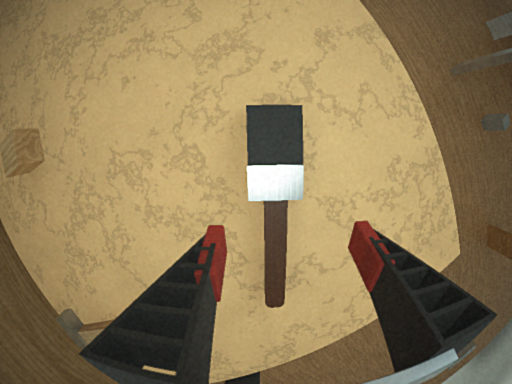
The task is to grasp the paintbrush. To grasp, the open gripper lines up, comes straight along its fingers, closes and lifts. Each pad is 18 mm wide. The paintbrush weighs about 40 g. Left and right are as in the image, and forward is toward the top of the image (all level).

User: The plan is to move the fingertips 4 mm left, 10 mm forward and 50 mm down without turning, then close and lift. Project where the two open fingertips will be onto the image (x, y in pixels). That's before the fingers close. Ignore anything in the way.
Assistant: (228, 200) and (322, 198)

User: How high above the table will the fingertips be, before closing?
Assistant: 10 mm

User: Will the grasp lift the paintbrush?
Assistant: Yes.

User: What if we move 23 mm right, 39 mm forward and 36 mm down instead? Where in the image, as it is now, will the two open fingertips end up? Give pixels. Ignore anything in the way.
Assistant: (264, 163) and (364, 164)

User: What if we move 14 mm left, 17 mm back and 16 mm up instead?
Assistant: (198, 280) and (333, 276)

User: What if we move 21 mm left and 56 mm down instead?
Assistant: (209, 210) and (299, 209)

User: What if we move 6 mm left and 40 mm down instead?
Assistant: (224, 217) and (323, 215)
